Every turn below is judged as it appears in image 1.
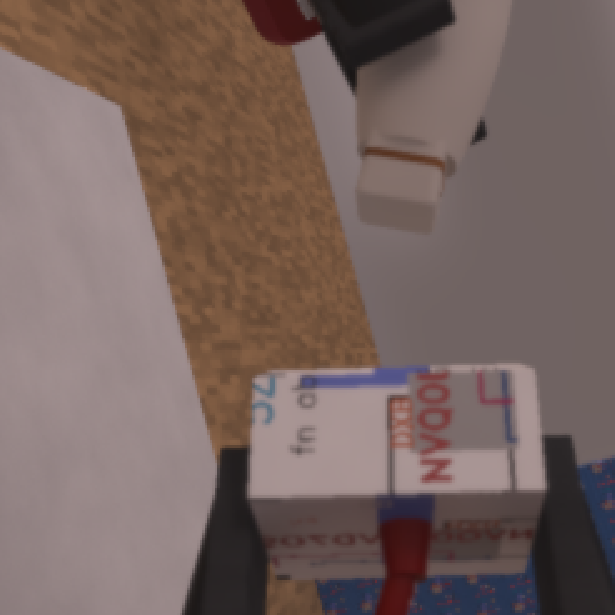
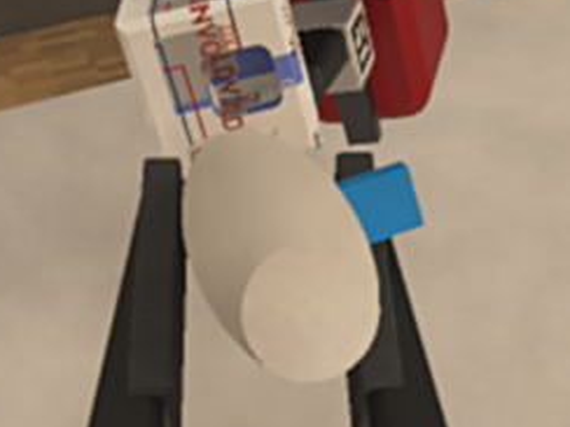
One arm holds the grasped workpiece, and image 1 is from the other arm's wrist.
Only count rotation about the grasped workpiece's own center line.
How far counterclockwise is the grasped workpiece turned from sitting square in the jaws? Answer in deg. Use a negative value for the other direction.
-15
